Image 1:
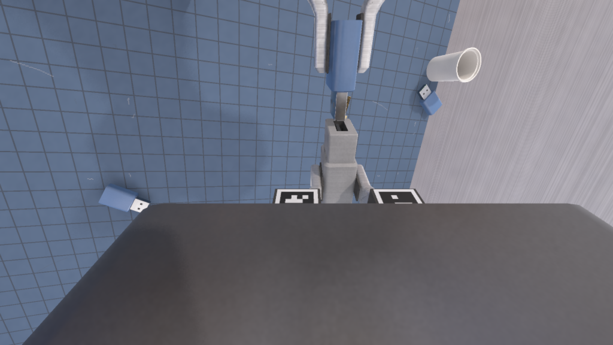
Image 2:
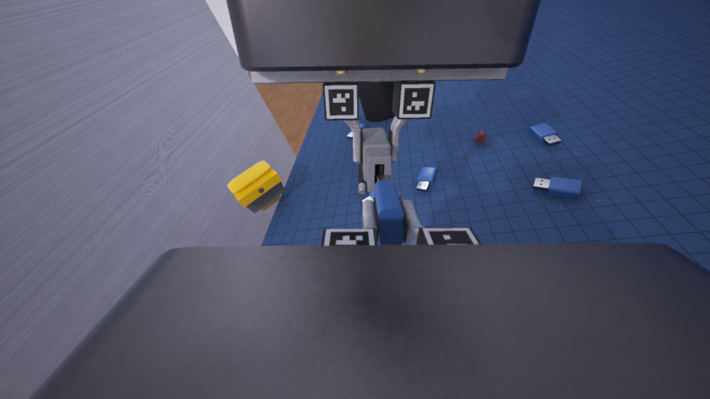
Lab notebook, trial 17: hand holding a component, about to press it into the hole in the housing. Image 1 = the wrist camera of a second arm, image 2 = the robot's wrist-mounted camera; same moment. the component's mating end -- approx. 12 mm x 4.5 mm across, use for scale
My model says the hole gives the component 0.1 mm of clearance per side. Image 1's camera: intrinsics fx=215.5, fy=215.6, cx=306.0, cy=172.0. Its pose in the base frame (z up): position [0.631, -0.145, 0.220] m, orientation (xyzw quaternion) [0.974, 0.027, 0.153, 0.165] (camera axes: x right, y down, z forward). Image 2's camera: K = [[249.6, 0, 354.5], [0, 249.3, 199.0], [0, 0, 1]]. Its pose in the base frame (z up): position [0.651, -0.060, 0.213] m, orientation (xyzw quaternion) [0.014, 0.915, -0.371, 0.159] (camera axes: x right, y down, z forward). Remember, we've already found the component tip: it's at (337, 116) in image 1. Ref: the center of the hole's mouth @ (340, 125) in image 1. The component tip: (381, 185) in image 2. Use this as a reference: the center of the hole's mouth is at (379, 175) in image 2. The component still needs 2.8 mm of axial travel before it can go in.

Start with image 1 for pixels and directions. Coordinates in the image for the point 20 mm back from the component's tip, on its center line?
(340, 65)

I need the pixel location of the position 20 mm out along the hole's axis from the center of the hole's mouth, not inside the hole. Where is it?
(344, 75)

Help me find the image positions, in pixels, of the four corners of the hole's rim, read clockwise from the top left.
(333, 120), (343, 120), (348, 131), (336, 131)

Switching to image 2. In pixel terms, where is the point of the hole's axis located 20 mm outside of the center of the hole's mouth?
(383, 196)

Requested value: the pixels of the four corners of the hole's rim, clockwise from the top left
(374, 164), (384, 164), (383, 186), (374, 186)

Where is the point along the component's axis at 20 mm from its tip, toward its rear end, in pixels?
(386, 208)

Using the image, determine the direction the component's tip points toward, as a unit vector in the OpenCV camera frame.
[-0.01, -0.53, 0.85]

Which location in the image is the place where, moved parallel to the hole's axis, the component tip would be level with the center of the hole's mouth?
(381, 183)

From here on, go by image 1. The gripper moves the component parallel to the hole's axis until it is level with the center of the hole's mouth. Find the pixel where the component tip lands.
(336, 122)

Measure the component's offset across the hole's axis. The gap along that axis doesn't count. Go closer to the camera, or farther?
Closer.

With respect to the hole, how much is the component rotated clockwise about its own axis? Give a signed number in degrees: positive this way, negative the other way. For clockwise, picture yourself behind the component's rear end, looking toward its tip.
-3

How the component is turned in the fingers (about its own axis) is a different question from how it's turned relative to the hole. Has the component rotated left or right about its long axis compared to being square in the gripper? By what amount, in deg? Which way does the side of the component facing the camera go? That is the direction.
5° right

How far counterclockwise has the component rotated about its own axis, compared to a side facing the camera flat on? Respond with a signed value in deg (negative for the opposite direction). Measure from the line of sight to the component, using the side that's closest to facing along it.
12
